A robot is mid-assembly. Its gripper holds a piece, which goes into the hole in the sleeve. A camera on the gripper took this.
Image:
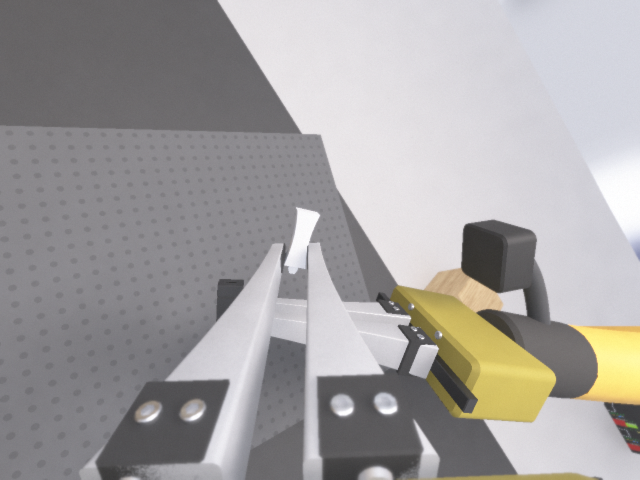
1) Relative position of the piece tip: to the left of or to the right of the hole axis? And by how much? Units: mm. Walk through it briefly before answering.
Tip at (291, 273), hole at (231, 282)
Gap along the axis ≈ 9.2 mm
Pushed straight in, it lands at (290, 289)
Its miss has a component of 59.3 px right
Scale that way ≈ 1.88 px/mm
Offset = 59.3 / 1.88 = 31.5 mm
=> Right, 31.5 mm
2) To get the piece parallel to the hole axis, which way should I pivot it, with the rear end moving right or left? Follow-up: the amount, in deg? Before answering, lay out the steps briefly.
Tip at (291, 273)
30 mm back along its center line: (305, 219)
If it were straight, that would be at (297, 218)
The difference has a component of 8.1 px right
At about 1.95 px/mm, that's 8.1 / 1.95 = 4.2 mm
Its rear end leans asin(4.2 / 30) = 8° that way, so its tip points left
=> Left, 8°
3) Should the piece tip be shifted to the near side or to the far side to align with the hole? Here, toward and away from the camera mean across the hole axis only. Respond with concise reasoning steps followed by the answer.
Tip at (291, 273), hole at (231, 282)
Gap along the axis ≈ 9.2 mm
Pushed straight in, it lands at (290, 289)
Its miss has a component of 4.0 px to the near side
Scale that way ≈ 0.79 px/mm
Offset = 4.0 / 0.79 = 5.1 mm
=> Far side
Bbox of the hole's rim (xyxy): [225, 281, 236, 282]
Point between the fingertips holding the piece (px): (296, 249)
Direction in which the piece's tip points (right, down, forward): [-0.26, 0.94, 0.23]
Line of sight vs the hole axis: 65°
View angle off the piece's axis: 69°
